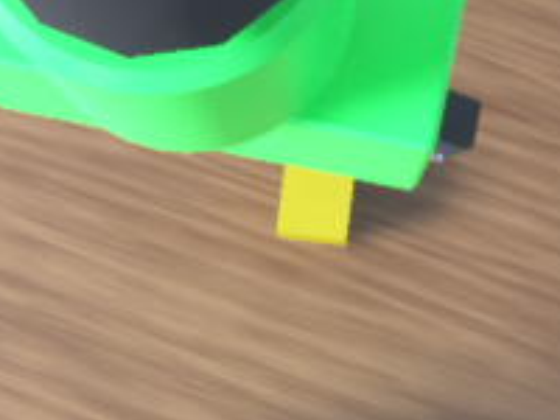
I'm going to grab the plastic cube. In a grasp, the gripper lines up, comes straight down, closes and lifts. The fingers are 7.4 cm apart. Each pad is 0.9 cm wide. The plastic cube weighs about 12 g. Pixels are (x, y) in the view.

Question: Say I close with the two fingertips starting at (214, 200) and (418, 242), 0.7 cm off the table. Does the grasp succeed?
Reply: Yes.
